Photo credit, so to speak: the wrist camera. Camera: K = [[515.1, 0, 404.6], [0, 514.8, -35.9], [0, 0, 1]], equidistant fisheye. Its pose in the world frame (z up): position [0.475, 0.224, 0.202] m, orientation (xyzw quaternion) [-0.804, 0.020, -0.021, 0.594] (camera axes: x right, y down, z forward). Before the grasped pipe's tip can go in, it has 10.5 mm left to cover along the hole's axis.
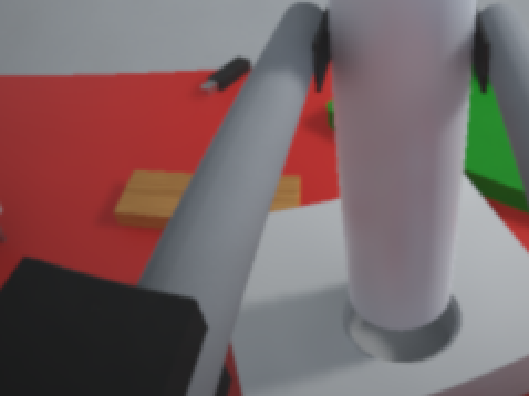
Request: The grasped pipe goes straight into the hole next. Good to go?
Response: Not yet. Shift the grasped pipe 0.005 m nearer to the camera. Then slide it straight in.
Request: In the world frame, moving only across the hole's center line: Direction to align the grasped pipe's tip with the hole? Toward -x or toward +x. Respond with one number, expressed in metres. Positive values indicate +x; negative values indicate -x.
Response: 0.001
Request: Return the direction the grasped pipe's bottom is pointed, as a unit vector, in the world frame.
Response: [0.00, 0.00, -1.00]
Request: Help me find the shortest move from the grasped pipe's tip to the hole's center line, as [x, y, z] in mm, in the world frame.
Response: [0.7, -4.7, 0.0]
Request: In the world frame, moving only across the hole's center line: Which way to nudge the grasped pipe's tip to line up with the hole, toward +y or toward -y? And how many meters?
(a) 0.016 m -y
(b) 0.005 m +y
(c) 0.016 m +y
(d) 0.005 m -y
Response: d
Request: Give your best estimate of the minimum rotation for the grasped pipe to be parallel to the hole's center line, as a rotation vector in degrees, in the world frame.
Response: [0, 0, 0]
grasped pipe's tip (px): (399, 290)
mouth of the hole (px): (402, 316)
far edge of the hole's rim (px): (402, 277)
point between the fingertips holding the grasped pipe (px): (401, 23)
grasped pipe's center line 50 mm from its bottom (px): (400, 188)
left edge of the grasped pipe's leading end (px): (349, 288)
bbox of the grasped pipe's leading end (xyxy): [349, 254, 450, 330]
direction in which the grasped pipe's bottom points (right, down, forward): [-0.01, 0.96, 0.29]
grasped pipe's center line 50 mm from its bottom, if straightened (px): (400, 188)
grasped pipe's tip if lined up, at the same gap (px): (402, 300)
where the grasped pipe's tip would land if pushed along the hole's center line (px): (399, 306)
